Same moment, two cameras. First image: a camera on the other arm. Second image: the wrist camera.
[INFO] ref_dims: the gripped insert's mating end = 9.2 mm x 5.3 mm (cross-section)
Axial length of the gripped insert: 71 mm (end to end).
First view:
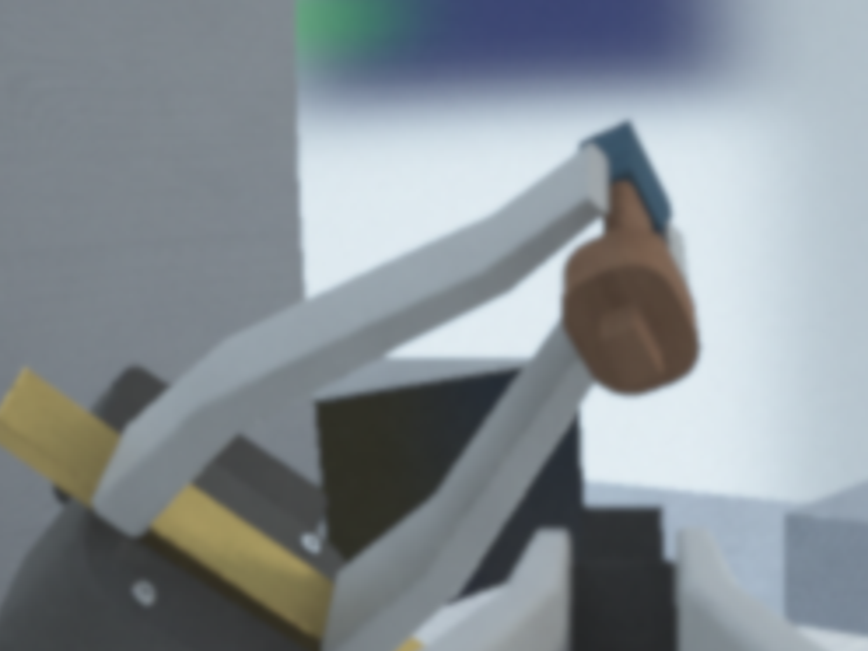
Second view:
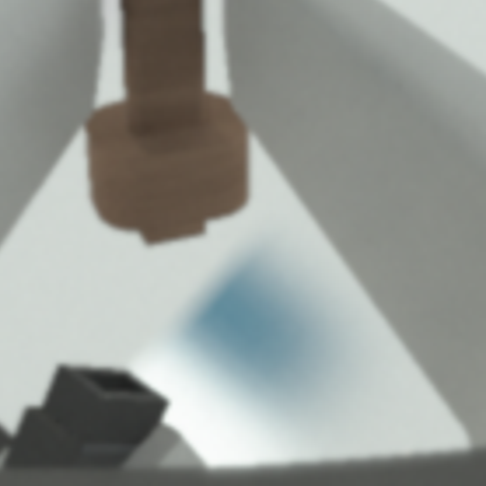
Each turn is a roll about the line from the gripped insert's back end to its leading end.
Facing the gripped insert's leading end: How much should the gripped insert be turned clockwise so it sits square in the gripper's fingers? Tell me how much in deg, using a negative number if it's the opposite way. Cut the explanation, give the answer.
-17

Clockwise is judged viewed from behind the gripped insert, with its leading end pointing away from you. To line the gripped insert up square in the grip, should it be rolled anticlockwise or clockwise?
Clockwise

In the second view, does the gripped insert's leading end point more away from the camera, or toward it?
Away

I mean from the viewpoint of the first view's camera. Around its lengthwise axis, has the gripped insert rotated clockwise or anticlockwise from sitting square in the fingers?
Clockwise
